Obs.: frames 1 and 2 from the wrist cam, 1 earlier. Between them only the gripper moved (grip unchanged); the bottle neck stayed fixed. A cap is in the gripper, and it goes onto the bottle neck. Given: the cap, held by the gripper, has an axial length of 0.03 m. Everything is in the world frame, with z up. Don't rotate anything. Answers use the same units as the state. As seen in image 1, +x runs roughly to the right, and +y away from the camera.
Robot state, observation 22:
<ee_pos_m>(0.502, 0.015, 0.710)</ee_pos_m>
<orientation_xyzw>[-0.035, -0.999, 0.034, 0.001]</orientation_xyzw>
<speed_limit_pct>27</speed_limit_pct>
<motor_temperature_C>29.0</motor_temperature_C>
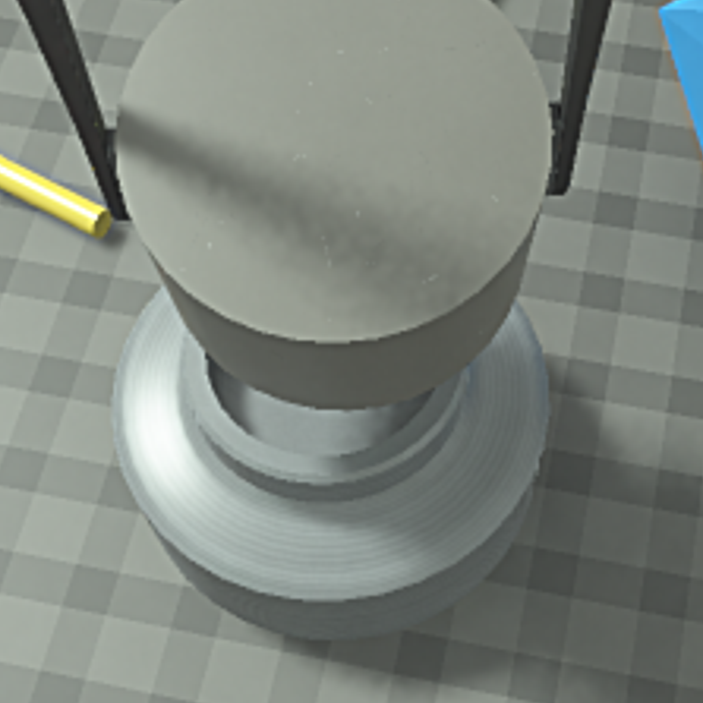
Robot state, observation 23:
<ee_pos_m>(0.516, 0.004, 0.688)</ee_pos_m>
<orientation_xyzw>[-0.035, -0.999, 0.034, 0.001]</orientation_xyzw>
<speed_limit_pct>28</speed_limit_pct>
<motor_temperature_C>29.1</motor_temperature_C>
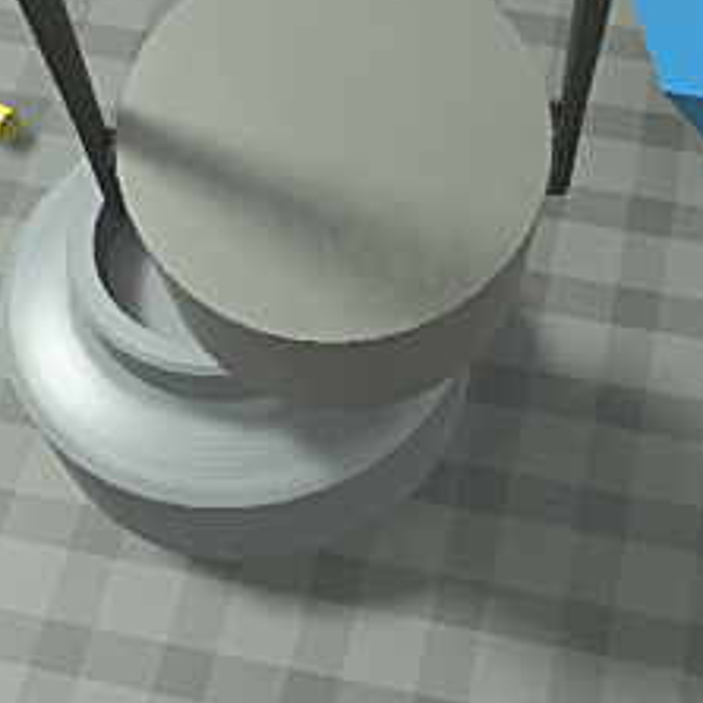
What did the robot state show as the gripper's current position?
(0.516, 0.004, 0.688)

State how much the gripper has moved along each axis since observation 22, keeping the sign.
(0.014, -0.011, -0.022)
